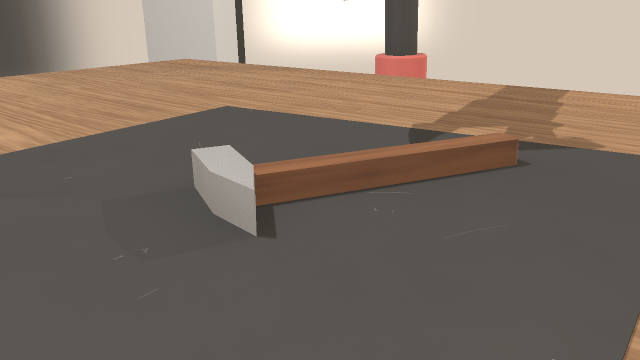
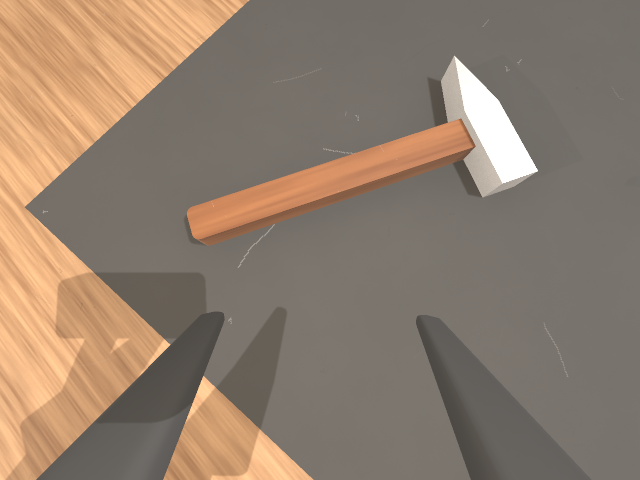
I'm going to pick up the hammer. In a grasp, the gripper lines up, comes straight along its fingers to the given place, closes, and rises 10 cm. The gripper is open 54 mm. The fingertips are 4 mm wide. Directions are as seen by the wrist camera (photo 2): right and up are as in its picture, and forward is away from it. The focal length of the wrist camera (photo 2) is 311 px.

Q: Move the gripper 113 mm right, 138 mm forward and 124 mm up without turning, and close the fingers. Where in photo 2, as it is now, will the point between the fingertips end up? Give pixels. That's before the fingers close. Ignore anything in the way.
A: (475, 99)

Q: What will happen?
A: It's held firmly, and lifts cleanly.

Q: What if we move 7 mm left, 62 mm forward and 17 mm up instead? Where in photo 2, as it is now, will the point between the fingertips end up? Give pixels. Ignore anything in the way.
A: (305, 250)

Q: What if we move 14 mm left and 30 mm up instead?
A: (271, 212)

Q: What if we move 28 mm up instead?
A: (320, 217)

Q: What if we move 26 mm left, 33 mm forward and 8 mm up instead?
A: (253, 275)

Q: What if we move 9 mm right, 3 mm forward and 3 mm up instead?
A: (351, 306)

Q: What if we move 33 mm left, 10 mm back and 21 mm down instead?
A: (187, 411)

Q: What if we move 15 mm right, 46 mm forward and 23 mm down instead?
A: (355, 345)

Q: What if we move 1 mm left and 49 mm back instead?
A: (310, 416)
